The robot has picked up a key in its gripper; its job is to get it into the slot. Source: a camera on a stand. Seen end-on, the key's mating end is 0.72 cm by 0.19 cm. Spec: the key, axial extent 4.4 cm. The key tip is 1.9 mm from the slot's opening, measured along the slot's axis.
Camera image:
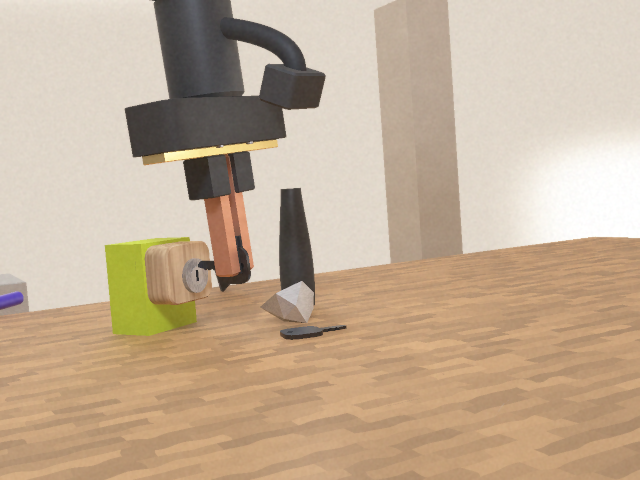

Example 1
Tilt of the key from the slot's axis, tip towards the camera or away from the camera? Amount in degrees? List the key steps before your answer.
Tip at (198, 265)
30 mm back along its center line: (232, 265)
If it were straight, that would be at (232, 265)
The difference has a component of 0.0 px away from the camera
At about 0.88 px/mm, that's 0.0 / 0.88 = 0.0 mm
Its back end leans asin(0.0 / 30) = 0° that way
So: 0 degrees
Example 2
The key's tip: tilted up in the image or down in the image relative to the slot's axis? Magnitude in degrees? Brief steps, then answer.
Tip at (198, 265)
30 mm back along its center line: (232, 265)
If it were straight, that would be at (232, 265)
The difference has a component of 0.0 px up in the image
At about 1.44 px/mm, that's 0.0 / 1.44 = 0.0 mm
Its back end leans asin(0.0 / 30) = 0° that way
So: 0 degrees
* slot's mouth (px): (197, 275)
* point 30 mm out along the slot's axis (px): (230, 275)
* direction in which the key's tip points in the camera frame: [-0.86, 0.03, 0.52]
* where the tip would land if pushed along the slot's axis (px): (196, 265)
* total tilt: 0 degrees
